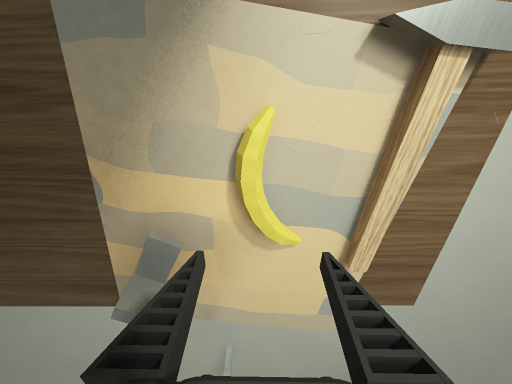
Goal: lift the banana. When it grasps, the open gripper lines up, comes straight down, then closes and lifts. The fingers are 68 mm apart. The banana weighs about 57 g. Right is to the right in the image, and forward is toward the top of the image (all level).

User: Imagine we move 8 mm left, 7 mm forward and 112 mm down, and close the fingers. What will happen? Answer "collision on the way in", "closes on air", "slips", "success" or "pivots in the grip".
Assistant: success
